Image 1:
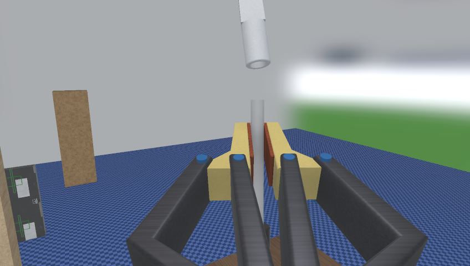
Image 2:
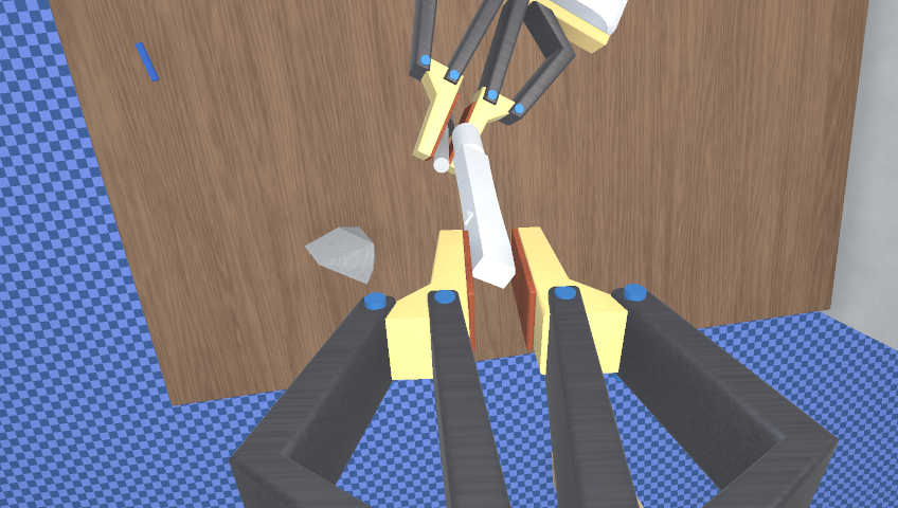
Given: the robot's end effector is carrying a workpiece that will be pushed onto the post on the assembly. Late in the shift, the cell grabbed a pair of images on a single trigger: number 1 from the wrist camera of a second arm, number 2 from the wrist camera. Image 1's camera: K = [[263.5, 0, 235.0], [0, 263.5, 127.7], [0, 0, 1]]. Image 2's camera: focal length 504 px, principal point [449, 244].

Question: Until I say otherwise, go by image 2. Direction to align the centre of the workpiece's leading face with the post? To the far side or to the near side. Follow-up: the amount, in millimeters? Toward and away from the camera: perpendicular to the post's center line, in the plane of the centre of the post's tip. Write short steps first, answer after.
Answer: Image 2: leading end at [465, 135], post at [441, 165]
Image 1: leading end at [258, 64], post at [257, 100]
Let g be the gap along the axis, d the offset away from image 2's camera, and s the offset to the right in image 2
s ≈ 11.2 mm
In image 2 it looks -12.4 mm out along the axis: 0.32 g + 0.95 d - 0.07 s = -12.4
In image 1 it looks 16.4 mm out along the axis: 0.99 g - 0.09 d + 0.06 s = 16.4
Solving: g = 14.3 mm, d = -17.1 mm
=> 17.1 mm to the far side
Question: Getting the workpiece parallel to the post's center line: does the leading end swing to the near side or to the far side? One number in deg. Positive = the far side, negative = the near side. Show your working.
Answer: If it were straight, the workpiece would be seen about 15° from end-on
It's seen about 25° from end-on
Its tail end leans 25 - 15 = 10° to the far side, so its leading end points to the near side
=> 10
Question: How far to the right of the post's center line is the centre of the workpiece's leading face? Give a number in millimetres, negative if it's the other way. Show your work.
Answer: Leading end at [465, 135], post at [441, 165]
Gap along the axis ≈ 14.2 mm
Pushed straight on, it lands at [464, 127]
Its miss has a component of 25.0 px right
Scale that way ≈ 2.22 px/mm
Offset = 25.0 / 2.22 = 11.3 mm
=> 11.3
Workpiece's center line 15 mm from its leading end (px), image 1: [254, 34]
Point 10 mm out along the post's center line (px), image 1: [257, 81]
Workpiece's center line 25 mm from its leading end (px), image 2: [471, 163]
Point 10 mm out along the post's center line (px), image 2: [441, 172]
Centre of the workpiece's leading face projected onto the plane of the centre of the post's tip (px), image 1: [258, 95]
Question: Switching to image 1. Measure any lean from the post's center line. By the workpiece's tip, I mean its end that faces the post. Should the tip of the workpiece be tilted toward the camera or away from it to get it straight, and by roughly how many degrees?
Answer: Away from the camera, 7°
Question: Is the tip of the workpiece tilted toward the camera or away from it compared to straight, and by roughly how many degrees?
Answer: Toward the camera, 7°
